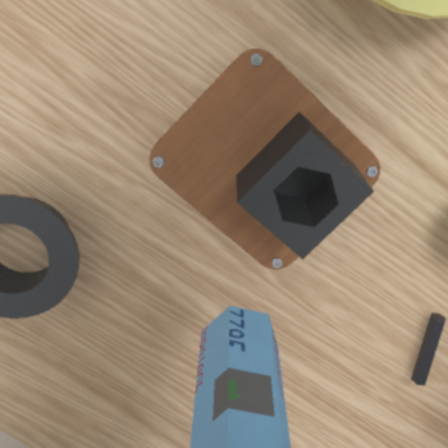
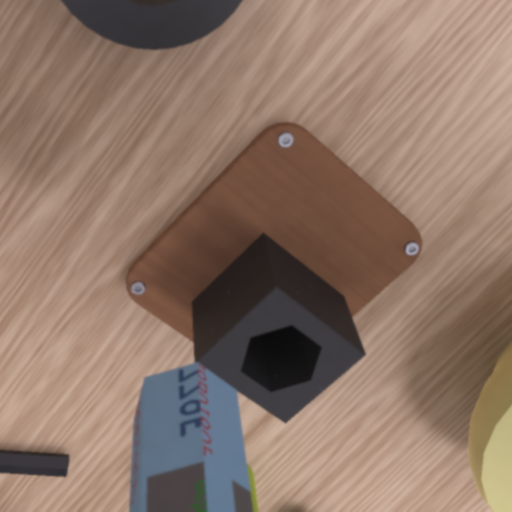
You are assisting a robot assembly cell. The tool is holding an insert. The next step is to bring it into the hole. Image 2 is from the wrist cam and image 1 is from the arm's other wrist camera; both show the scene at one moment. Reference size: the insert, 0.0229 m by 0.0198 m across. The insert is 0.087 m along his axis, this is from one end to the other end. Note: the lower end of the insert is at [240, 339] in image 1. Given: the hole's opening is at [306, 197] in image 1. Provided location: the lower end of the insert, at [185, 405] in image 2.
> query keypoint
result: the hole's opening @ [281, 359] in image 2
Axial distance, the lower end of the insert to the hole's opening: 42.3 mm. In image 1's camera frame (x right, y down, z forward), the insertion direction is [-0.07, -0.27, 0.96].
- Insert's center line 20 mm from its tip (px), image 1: [241, 387]
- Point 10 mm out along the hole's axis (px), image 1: [310, 208]
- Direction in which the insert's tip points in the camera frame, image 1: [-0.06, -0.26, 0.96]
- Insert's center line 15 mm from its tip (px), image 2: [187, 458]
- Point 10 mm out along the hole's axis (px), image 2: [286, 383]
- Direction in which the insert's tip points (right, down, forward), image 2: [-0.09, -0.41, 0.91]
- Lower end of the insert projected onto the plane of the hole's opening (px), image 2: [182, 292]
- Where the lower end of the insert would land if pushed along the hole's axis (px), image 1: [237, 267]
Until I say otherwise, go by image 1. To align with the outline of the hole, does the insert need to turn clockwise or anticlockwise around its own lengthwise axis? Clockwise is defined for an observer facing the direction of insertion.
Anticlockwise
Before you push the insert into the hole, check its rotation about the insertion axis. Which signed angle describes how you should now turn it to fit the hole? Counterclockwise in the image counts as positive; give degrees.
+2°
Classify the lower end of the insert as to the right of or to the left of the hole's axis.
Left
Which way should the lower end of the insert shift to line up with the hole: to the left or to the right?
Right
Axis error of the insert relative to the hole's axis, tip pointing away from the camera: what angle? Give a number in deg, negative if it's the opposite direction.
1
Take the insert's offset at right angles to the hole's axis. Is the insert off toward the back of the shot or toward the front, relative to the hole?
Toward the back
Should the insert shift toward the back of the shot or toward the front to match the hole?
Toward the front
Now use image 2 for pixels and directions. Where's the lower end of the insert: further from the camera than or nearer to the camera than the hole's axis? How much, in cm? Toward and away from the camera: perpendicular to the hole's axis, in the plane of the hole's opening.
2.65 cm nearer
